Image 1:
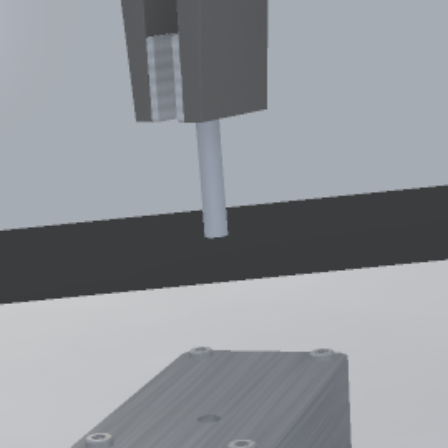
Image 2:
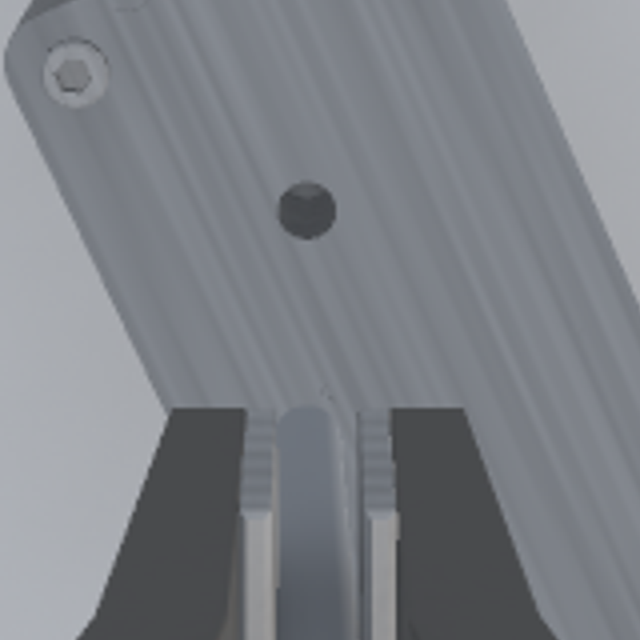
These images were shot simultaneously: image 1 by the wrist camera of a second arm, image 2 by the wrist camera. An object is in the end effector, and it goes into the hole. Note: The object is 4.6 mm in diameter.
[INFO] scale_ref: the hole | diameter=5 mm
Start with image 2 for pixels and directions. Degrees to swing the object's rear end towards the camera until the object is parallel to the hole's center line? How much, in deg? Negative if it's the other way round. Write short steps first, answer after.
If it were straight, the object would be seen about 21° from end-on
It's seen about 21° from end-on
Its rear end leans 21 - 21 = 0°
Answer: 0

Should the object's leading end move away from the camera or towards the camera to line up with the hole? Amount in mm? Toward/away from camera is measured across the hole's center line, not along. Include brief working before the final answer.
Image 2: tip at (307, 437), hole at (306, 210)
Image 1: tip at (216, 235), hole at (208, 418)
Let g be the gap along the axis, d the offset away from image 2's camera, and s the offset to the right in image 2
s ≈ -0.1 mm
In image 2 it looks 15.6 mm out along the axis: 0.27 g + 0.96 d = 15.6
In image 1 it looks 36.5 mm out along the axis: 0.95 g + 0.23 d + 0.21 s = 36.5
Solving: g = 37.0 mm, d = 5.8 mm
Answer: towards, 5.8 mm
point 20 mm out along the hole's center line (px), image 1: (202, 324)
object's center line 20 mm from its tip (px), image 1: (208, 134)
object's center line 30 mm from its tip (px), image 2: (317, 627)
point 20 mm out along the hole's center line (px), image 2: (307, 282)
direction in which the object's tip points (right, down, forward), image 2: [-0.02, -0.19, 0.98]
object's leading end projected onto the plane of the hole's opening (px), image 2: (306, 278)
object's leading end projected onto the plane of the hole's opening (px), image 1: (228, 411)
